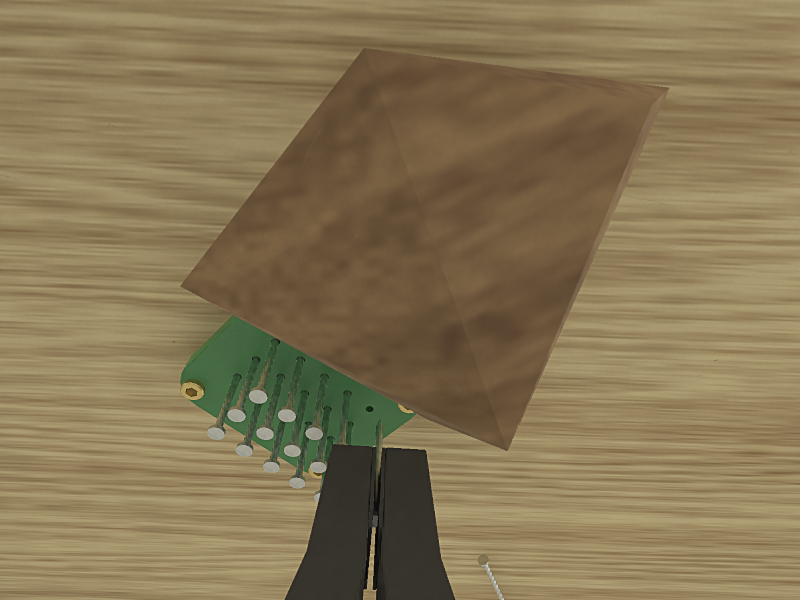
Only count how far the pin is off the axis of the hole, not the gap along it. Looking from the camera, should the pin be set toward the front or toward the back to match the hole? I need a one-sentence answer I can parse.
It should be set toward the back.

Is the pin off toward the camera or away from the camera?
toward the camera

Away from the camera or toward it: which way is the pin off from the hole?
toward

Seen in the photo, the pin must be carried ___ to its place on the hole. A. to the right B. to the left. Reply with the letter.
B

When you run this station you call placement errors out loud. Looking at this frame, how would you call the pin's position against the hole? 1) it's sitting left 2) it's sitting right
2
